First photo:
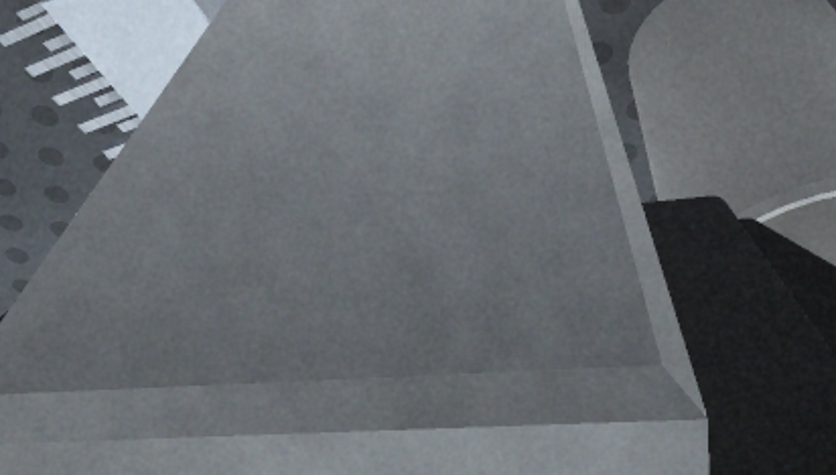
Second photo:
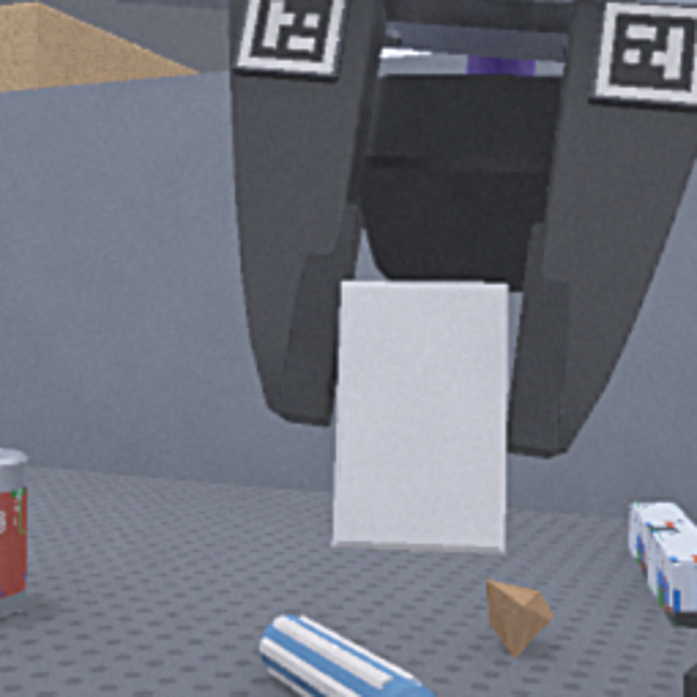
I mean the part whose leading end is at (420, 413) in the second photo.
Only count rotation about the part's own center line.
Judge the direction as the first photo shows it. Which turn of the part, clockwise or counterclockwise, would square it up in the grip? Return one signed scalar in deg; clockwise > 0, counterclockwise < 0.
-7
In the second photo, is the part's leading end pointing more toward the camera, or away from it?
Toward
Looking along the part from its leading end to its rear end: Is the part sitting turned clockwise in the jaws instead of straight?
No
